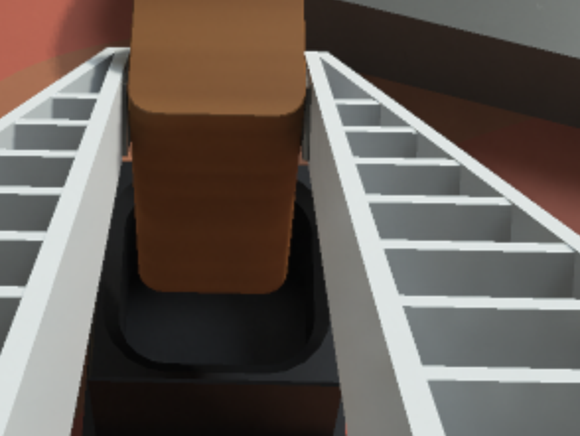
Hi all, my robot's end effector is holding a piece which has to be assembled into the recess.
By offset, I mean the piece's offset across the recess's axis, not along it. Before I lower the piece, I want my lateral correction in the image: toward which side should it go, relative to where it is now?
The right.
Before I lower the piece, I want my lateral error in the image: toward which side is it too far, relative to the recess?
The left.
